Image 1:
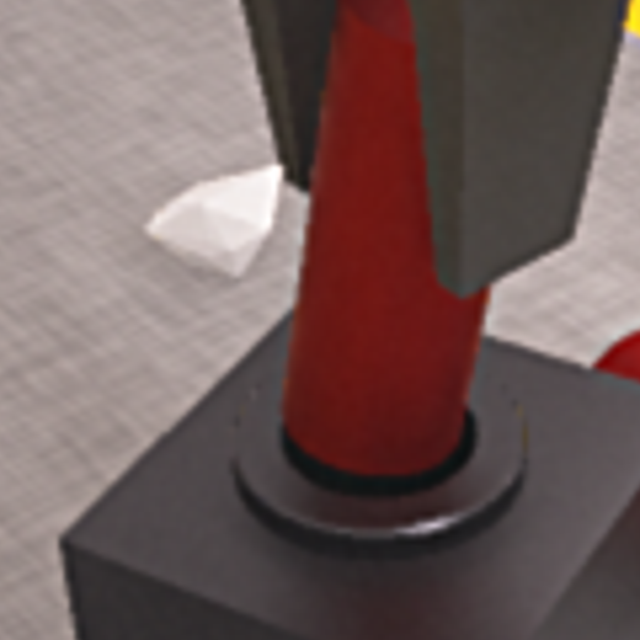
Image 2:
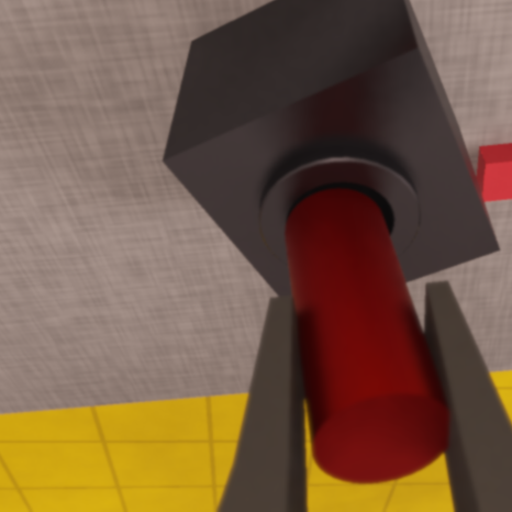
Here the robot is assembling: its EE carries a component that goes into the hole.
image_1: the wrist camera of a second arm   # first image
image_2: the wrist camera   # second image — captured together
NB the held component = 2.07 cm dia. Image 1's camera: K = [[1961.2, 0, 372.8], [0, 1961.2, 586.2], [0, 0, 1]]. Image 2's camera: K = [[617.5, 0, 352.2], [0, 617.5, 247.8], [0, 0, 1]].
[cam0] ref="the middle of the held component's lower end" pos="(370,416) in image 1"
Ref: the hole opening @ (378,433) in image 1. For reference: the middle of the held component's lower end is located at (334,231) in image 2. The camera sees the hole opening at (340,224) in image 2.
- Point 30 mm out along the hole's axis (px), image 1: (373,207)
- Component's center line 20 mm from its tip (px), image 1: (397,270)
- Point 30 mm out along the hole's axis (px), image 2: (349,342)
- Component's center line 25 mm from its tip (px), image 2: (354,314)
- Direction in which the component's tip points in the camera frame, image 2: [-0.16, -0.60, 0.78]
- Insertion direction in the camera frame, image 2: [-0.07, -0.71, 0.70]
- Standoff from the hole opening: 1.8 mm
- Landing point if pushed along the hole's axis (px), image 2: (334,225)
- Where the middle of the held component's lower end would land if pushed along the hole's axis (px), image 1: (371,428)
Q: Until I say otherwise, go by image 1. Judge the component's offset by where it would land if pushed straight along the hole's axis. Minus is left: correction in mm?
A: 0.9 mm
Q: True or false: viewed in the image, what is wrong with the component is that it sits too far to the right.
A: False
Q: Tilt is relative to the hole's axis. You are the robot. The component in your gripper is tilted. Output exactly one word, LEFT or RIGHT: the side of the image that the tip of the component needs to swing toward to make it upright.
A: RIGHT
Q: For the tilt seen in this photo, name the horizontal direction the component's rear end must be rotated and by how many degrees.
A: Left, 9°
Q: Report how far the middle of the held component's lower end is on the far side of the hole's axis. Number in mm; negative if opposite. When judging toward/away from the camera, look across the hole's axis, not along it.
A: 0.9
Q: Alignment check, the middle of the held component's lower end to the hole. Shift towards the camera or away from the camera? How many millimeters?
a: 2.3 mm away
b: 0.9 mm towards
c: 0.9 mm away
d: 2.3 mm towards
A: b
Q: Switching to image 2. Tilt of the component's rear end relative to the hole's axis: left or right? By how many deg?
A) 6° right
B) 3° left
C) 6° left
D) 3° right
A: A
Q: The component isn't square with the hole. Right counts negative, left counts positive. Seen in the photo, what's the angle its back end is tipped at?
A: -6°
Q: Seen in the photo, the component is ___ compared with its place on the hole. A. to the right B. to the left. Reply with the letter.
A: B
